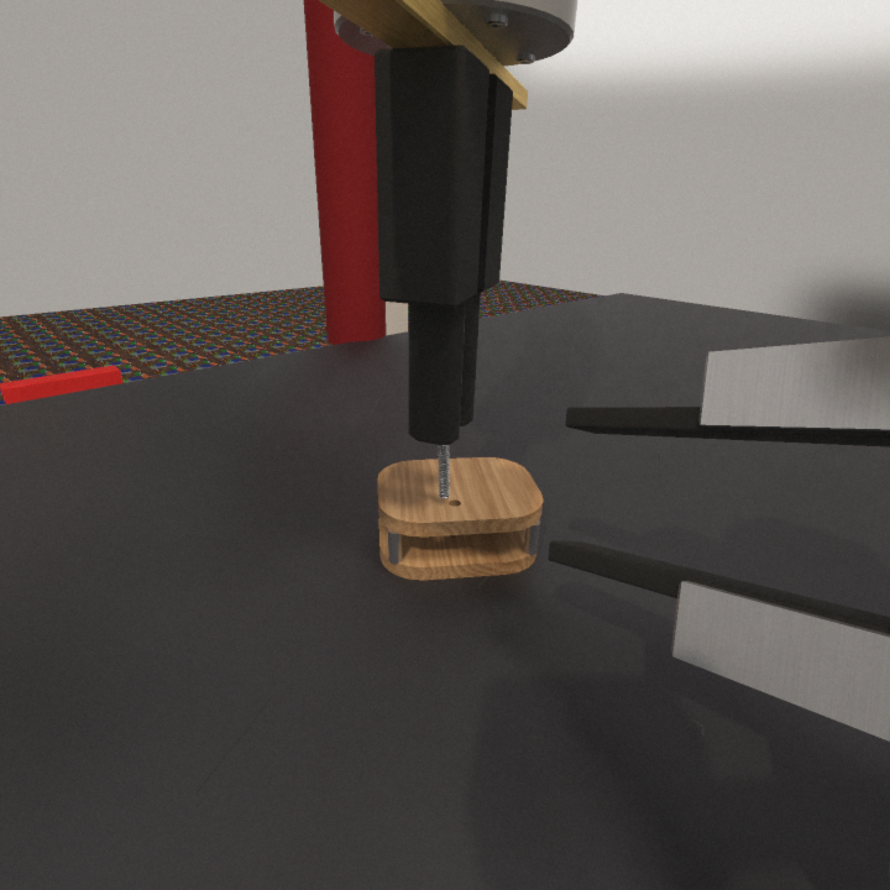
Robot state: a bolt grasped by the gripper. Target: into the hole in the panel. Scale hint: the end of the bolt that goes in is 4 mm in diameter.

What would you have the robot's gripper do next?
Move the bolt 4 mm right. Then slide it straight in.
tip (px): (444, 496)
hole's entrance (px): (454, 503)
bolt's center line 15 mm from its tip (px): (443, 458)
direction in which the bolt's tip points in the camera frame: [0.01, 0.92, 0.40]
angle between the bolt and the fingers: 3 degrees
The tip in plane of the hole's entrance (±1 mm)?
no
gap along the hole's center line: 3 mm
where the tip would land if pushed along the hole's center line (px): (444, 503)
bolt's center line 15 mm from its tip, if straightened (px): (445, 459)
